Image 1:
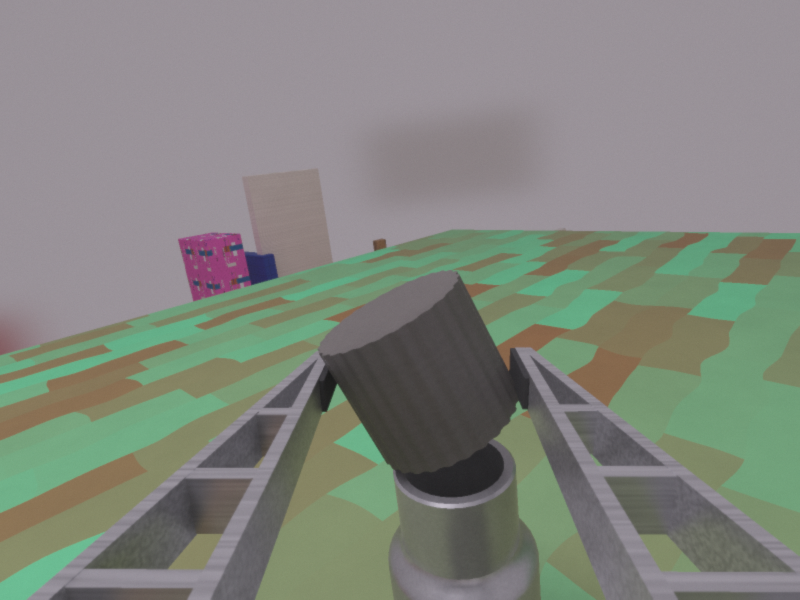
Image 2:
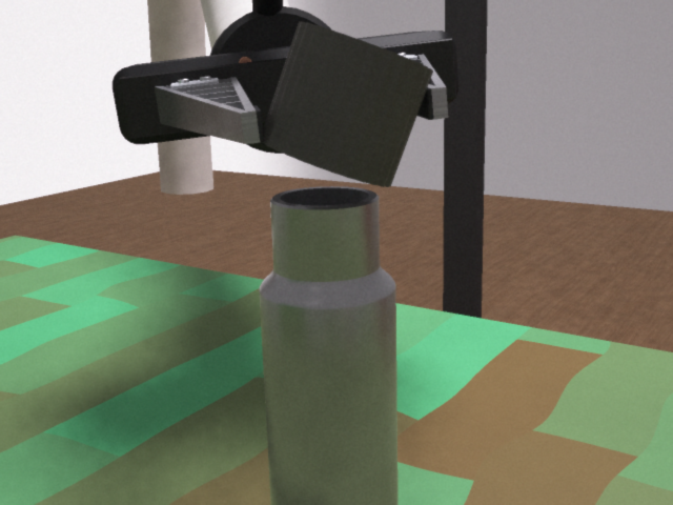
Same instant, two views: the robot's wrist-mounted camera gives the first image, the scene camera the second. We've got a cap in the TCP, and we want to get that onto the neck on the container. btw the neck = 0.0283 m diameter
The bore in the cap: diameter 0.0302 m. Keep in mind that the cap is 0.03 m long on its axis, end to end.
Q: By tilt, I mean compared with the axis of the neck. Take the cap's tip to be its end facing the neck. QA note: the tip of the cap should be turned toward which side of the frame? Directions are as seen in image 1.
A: Left

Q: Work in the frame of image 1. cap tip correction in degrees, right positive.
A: -21.5

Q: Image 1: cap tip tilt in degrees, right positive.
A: 21.5

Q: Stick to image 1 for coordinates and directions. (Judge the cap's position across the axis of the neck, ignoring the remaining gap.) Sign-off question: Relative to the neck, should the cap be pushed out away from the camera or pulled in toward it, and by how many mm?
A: In toward the camera, 3.9 mm

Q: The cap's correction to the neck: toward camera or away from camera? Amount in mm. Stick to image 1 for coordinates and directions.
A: Toward camera, 3.9 mm.

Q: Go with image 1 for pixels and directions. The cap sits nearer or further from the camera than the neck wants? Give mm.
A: Further, 3.9 mm.
